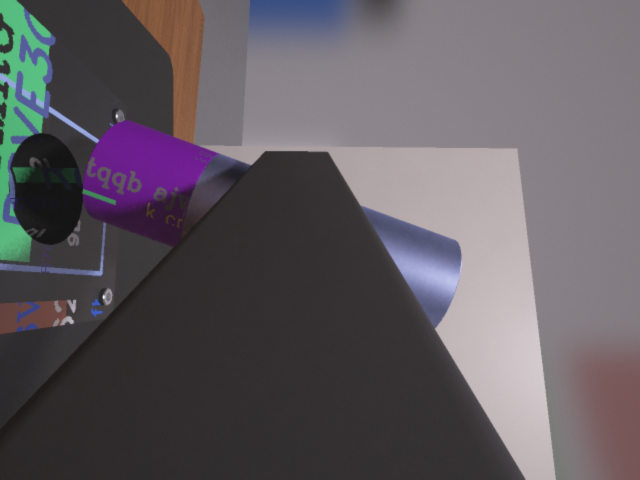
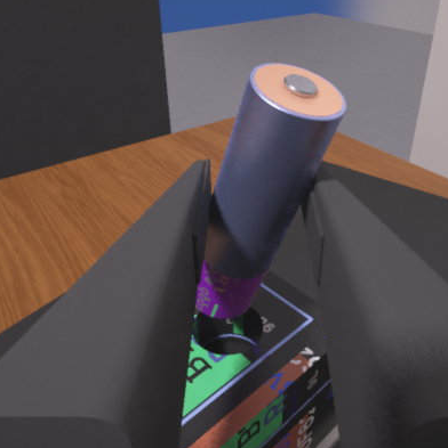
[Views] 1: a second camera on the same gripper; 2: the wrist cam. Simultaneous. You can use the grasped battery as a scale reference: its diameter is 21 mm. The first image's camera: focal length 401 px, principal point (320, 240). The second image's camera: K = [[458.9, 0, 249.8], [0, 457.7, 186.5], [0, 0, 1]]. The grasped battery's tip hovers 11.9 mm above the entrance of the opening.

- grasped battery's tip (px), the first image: (114, 170)
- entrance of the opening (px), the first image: (50, 189)
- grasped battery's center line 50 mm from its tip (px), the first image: (346, 254)
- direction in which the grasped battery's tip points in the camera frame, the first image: [-0.94, -0.34, -0.03]
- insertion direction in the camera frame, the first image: [-1.00, -0.01, -0.01]
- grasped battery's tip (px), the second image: (219, 288)
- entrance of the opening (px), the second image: (227, 326)
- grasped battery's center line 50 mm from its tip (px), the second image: (269, 162)
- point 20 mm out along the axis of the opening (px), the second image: (226, 276)
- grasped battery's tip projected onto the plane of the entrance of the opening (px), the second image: (221, 317)
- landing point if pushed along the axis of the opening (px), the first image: (56, 170)
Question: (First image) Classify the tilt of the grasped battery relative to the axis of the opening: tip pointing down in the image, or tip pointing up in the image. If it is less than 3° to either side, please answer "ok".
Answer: up
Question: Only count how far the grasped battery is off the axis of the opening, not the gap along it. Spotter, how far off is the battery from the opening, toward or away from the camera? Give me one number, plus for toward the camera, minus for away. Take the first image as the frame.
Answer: -2.1 mm
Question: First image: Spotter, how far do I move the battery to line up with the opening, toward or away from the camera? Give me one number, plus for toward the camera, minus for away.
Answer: +2.1 mm
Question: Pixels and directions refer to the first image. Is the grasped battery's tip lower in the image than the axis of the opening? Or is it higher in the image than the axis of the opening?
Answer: higher
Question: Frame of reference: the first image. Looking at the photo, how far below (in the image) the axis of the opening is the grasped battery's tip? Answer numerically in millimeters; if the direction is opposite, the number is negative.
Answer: -3.9
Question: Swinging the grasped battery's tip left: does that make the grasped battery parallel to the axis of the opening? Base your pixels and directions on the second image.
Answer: no
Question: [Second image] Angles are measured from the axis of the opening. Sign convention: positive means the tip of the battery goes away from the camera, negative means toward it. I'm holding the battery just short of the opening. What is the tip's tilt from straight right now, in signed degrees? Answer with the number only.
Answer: 13
